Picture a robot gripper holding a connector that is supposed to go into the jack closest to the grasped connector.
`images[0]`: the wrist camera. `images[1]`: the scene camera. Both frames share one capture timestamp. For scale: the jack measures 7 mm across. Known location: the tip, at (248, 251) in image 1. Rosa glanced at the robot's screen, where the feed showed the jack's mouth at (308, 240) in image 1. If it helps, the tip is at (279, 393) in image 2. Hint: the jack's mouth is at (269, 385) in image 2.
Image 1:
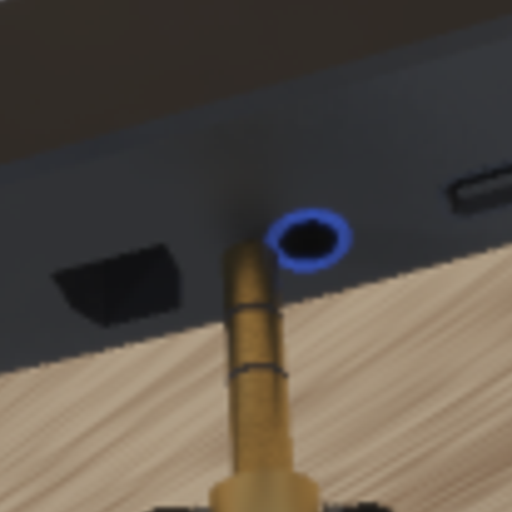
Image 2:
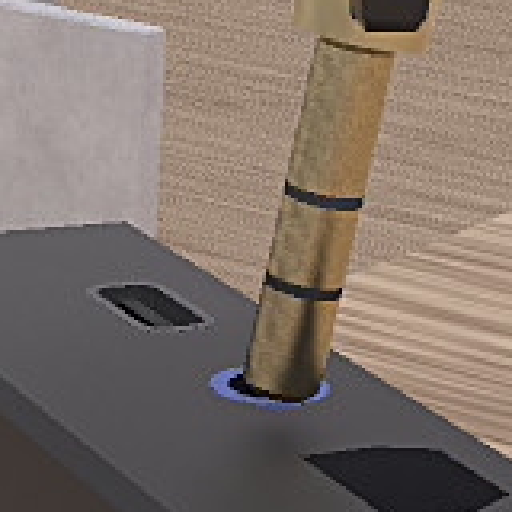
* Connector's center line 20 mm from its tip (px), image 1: (258, 406)
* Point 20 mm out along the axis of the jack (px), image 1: (326, 376)
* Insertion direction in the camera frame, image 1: [0.01, -0.63, 0.78]
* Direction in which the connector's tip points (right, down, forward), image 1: [0.00, -0.74, 0.67]
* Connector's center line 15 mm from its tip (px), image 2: (318, 216)
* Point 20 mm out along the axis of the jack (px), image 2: (284, 153)
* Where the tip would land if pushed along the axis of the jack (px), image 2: (277, 414)
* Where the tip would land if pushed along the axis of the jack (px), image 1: (248, 239)

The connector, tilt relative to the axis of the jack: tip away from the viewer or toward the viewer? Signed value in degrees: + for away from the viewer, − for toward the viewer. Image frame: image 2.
-1.8

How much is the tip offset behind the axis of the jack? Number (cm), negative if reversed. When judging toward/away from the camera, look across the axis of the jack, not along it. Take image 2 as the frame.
-0.7

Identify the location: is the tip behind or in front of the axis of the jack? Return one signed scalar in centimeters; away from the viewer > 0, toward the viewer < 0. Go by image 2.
-0.7

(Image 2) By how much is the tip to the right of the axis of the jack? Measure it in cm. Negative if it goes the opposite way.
0.1

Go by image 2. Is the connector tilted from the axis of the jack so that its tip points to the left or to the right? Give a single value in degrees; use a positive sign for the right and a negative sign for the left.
-8.4

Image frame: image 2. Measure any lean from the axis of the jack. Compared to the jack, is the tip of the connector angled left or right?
Left.

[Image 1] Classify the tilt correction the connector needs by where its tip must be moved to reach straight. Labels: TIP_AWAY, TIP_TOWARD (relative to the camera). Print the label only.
TIP_AWAY
